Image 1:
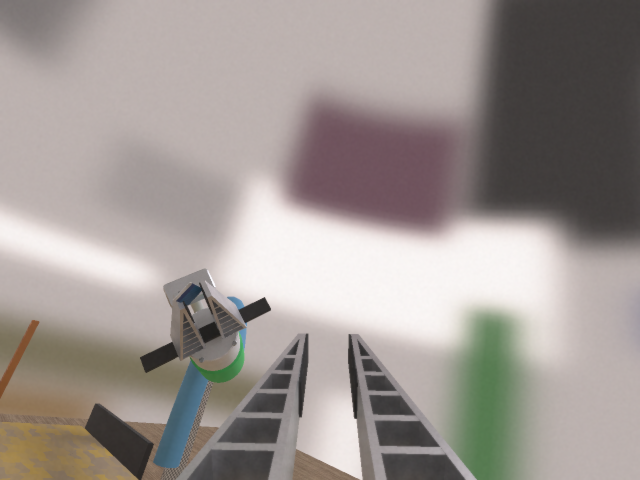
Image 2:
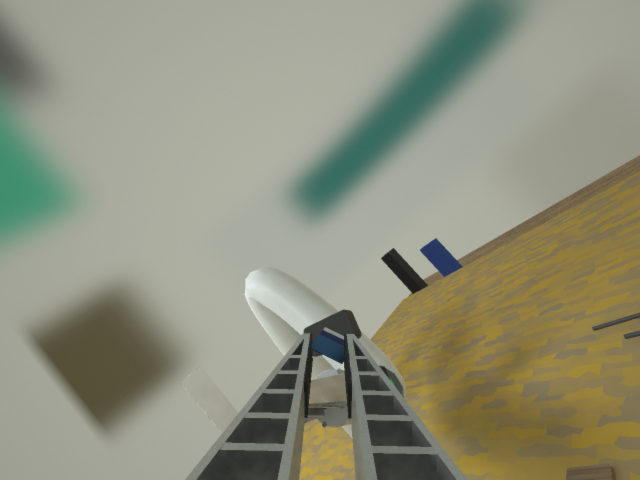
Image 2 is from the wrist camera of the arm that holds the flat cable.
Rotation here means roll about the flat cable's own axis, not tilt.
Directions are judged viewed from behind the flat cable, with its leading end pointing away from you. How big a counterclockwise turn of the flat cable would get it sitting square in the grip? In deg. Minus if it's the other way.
+20
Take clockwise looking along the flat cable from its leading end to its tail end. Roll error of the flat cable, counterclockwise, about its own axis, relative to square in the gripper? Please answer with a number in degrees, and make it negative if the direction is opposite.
+20
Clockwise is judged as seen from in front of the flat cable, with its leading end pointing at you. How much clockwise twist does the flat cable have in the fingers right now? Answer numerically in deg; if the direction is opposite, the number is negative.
-20
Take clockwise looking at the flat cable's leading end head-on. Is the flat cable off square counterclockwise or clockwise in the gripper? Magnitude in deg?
20 degrees counterclockwise
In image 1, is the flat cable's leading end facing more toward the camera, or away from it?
toward
